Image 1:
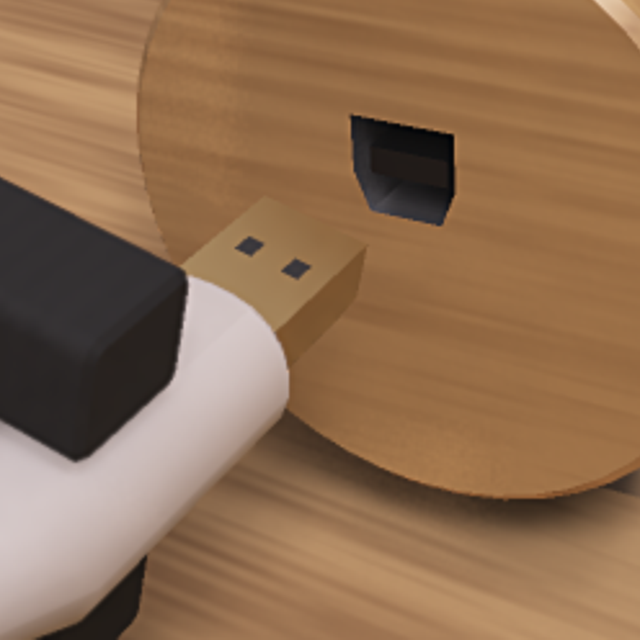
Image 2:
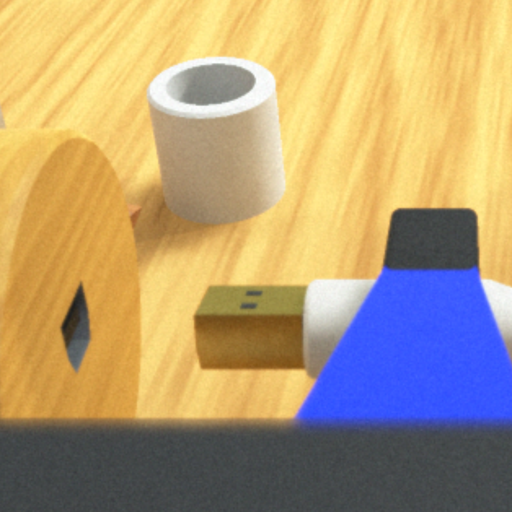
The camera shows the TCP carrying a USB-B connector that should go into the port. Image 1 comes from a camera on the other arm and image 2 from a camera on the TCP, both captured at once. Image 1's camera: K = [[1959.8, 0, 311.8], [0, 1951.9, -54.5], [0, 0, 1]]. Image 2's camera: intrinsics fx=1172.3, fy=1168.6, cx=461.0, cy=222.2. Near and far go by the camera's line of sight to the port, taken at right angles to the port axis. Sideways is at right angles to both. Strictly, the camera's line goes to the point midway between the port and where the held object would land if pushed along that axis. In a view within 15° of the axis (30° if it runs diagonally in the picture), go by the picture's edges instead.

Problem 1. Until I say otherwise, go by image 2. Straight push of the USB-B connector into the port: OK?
No. Turn the USB-B connector 14° counterclockwise, as seen from its tail end. Then guide it straight in.
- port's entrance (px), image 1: [403, 171]
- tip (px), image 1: [309, 261]
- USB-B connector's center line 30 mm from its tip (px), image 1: [34, 513]
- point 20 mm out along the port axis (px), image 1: [259, 303]
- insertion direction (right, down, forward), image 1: [0.50, -0.34, 0.80]
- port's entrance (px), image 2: [77, 330]
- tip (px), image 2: [202, 329]
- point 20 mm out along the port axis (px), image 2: [255, 330]
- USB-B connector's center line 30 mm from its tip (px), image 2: [469, 329]
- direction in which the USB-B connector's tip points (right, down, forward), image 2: [-1.00, 0.00, 0.00]
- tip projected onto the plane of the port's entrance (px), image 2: [78, 329]
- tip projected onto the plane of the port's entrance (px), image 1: [406, 172]
